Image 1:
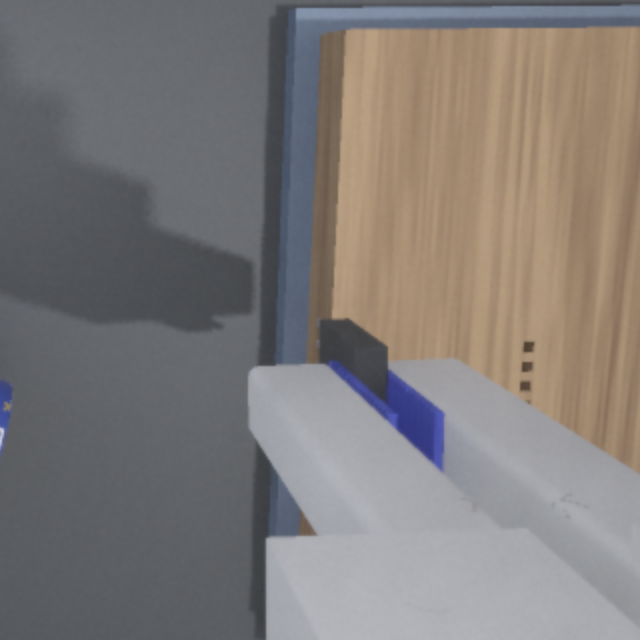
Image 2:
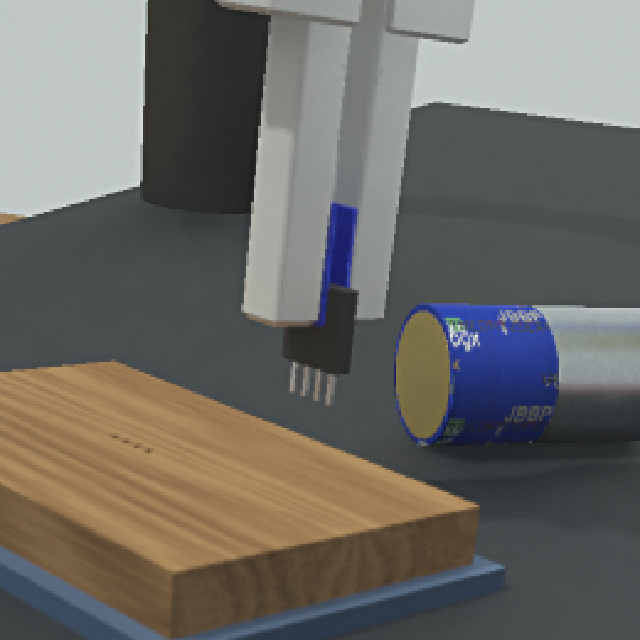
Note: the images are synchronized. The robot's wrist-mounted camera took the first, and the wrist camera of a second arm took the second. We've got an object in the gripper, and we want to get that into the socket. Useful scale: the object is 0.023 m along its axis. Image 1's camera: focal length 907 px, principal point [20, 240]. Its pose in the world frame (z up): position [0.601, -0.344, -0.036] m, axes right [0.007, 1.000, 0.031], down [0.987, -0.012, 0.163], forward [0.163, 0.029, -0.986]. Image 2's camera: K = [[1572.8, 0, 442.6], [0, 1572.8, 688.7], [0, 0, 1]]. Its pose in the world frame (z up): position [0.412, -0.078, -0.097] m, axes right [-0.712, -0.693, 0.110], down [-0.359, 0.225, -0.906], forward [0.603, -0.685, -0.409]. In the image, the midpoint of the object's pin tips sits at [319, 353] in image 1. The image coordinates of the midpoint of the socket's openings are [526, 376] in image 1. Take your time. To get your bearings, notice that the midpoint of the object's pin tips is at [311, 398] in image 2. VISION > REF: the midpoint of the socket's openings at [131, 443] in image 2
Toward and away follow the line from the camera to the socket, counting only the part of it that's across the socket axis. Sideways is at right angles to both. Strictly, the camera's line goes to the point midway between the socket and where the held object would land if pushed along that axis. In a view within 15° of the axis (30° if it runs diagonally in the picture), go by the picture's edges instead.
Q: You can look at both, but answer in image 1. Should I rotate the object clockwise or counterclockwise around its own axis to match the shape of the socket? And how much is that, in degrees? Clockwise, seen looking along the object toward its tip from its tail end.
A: Clockwise, 2 degrees
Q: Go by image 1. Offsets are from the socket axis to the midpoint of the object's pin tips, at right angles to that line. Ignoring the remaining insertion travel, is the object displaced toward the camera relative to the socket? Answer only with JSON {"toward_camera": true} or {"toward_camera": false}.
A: {"toward_camera": true}
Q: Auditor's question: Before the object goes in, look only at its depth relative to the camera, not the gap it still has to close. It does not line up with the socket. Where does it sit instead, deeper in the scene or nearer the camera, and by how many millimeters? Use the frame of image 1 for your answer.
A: Nearer the camera, 36 mm
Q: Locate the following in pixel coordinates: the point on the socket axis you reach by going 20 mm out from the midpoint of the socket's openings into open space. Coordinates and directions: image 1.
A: [603, 418]
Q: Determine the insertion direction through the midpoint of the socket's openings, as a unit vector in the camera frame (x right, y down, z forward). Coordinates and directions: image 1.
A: [-0.03, -0.16, 0.99]
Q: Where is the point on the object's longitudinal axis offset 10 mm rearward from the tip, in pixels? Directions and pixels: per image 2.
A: [316, 348]
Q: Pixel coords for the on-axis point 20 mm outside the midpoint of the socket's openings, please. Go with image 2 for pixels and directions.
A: [135, 337]
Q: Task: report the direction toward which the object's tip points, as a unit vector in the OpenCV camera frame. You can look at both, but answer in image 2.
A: [-0.15, 0.91, 0.38]
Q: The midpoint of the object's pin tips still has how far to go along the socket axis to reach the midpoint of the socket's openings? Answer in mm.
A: 7 mm
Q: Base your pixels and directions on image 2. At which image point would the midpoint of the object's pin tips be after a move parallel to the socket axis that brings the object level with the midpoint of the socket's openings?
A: [308, 429]
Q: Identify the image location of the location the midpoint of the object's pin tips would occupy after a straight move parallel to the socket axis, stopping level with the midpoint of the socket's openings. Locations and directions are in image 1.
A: [306, 342]
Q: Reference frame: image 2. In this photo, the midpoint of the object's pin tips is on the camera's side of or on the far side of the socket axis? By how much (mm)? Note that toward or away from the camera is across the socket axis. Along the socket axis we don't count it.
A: Far side, 19 mm
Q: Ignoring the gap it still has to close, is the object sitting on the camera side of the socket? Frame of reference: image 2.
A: No
